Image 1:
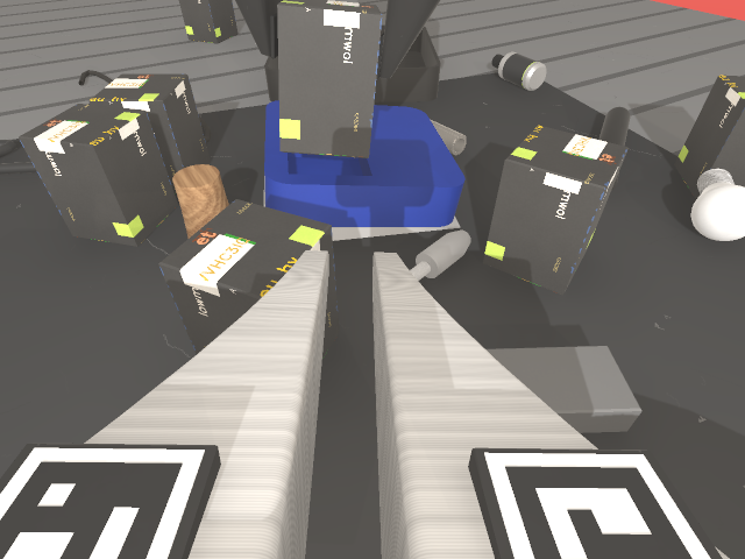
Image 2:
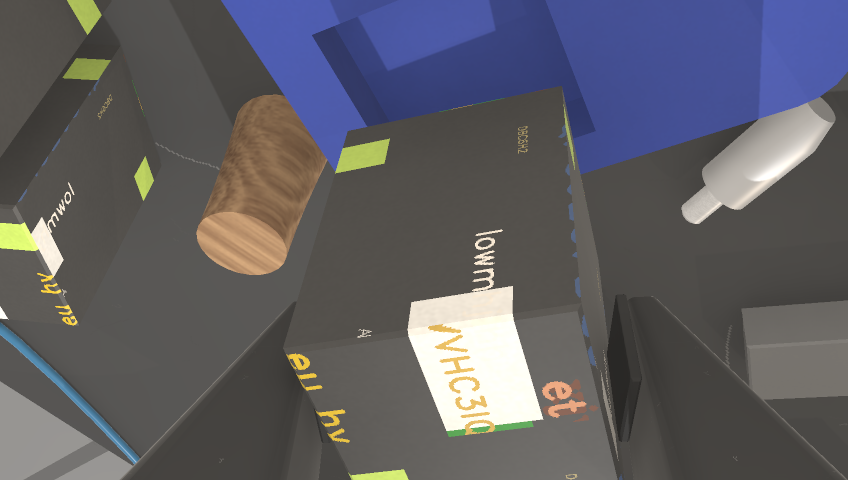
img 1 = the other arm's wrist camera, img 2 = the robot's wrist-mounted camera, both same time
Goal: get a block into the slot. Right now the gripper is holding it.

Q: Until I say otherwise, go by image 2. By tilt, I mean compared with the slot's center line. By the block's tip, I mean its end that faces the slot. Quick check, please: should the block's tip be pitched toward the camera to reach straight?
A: Yes
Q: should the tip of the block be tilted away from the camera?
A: no
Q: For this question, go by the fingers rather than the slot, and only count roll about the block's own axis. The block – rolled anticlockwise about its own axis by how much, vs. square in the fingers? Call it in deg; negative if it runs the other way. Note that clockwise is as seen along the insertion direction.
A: 13
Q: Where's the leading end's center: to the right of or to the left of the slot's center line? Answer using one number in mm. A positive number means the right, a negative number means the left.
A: 2.8
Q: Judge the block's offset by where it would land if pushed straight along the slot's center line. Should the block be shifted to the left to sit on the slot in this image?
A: Yes
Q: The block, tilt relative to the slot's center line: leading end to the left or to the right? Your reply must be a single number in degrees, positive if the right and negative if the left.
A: 3
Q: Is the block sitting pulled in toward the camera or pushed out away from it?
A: Pushed out away from the camera, 13.4 mm.
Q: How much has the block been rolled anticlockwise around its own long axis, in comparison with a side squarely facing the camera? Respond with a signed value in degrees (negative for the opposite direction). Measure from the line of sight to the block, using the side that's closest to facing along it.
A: 17
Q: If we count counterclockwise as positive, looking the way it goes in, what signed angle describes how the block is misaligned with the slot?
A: -8°
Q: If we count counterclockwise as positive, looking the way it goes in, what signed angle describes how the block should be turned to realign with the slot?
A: 8°
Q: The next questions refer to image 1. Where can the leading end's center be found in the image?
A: (326, 141)
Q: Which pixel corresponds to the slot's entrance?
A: (327, 154)
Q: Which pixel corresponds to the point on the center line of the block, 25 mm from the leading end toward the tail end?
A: (329, 79)
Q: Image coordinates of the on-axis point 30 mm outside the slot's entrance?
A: (331, 90)
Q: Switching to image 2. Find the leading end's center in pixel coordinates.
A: (478, 195)
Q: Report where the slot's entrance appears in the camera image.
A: (459, 85)
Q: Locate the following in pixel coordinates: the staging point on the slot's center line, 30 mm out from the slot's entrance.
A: (460, 202)
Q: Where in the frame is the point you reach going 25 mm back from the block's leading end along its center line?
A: (472, 293)
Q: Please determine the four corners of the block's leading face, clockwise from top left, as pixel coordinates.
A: (352, 131), (558, 88), (594, 255), (411, 285)
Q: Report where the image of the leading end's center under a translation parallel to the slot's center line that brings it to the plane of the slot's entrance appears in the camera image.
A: (476, 147)
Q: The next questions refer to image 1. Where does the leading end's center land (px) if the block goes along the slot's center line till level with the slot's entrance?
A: (325, 169)
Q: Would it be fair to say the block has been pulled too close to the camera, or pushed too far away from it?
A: pulled
